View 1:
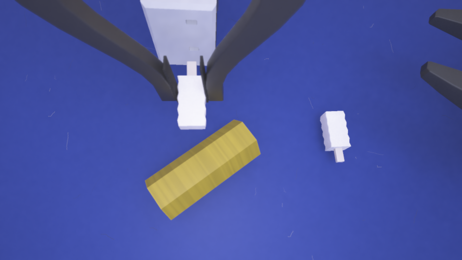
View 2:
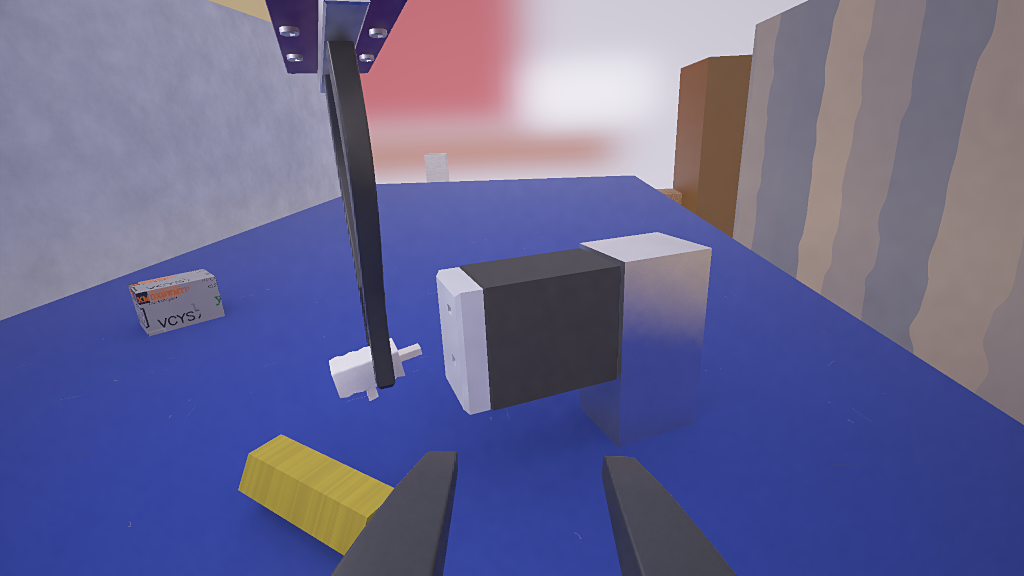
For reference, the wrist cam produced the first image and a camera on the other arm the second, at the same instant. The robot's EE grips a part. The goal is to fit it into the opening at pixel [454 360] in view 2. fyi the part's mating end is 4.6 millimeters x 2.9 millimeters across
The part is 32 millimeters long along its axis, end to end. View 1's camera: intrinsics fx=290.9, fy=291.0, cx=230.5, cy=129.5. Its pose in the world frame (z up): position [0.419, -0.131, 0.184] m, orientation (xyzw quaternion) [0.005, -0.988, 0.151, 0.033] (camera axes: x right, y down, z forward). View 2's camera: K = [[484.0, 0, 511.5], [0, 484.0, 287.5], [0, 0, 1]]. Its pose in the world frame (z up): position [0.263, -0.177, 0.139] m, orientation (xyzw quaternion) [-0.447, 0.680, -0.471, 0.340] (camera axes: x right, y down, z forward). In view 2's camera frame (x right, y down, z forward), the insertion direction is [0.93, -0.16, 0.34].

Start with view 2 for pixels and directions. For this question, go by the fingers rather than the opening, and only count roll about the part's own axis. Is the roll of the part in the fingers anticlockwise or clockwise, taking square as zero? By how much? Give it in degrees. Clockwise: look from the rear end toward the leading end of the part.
Unclear from this view: probably between 23° clockwise and 6° anticlockwise. A closer look or another angle would help.
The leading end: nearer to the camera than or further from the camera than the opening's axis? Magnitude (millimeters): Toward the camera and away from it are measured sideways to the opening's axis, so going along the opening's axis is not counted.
Nearer, 3.2 mm
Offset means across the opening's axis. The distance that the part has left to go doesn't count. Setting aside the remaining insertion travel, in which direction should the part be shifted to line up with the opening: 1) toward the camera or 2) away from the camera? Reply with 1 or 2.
2
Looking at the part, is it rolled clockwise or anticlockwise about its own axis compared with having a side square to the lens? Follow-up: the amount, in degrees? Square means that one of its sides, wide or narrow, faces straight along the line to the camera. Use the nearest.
Can't tell exactly from this view: probably between 60° clockwise and 21° clockwise. I'd look again from closer, or from another side.
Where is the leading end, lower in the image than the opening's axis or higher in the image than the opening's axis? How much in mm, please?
Higher, 6.9 mm
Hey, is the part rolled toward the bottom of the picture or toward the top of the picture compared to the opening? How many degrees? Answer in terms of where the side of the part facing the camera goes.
Can't tell exactly from this view: somewhere between 13° up and 17° down. A closer look or another angle would help.
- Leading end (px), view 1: [191, 62]
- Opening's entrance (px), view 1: [194, 48]
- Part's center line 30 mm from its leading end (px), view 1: [192, 124]
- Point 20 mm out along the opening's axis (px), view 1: [192, 84]
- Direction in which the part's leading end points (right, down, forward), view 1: [-0.03, -0.99, 0.15]
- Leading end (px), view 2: [420, 348]
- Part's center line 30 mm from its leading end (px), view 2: [338, 377]
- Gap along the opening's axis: 12.4 mm
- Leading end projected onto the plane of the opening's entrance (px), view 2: [452, 342]
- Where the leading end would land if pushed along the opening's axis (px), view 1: [192, 40]
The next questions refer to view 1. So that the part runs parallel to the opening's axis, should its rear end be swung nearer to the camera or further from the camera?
Nearer
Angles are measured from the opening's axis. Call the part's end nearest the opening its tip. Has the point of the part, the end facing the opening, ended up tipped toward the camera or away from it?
Toward the camera
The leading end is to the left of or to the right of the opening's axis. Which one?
Left
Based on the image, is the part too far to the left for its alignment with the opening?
Yes
